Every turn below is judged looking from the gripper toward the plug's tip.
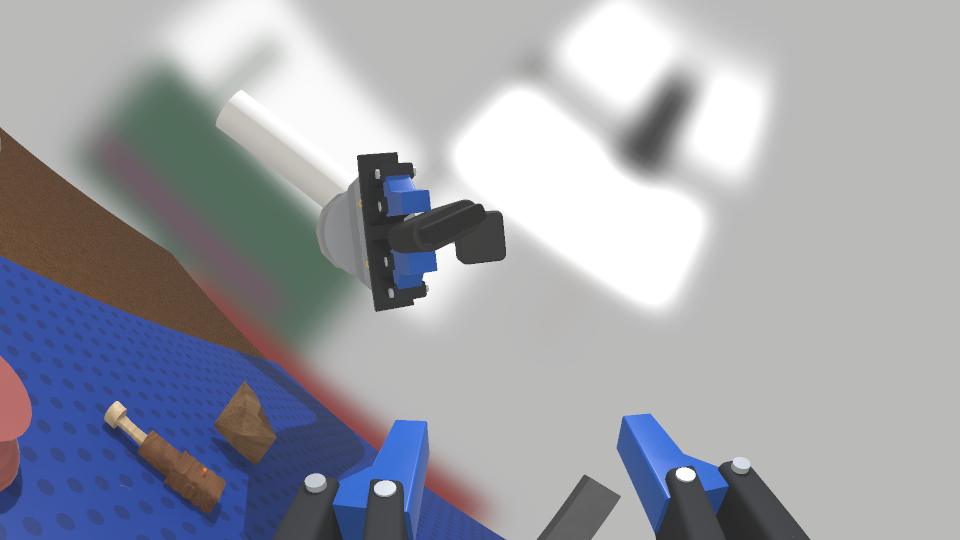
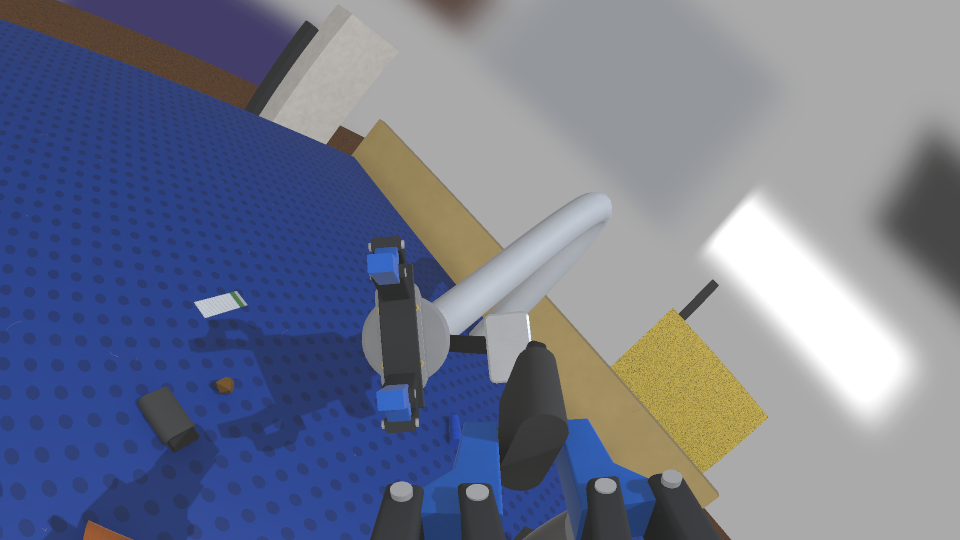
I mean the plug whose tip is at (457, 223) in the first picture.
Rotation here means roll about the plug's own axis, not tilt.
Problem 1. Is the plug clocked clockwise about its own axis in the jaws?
Yes
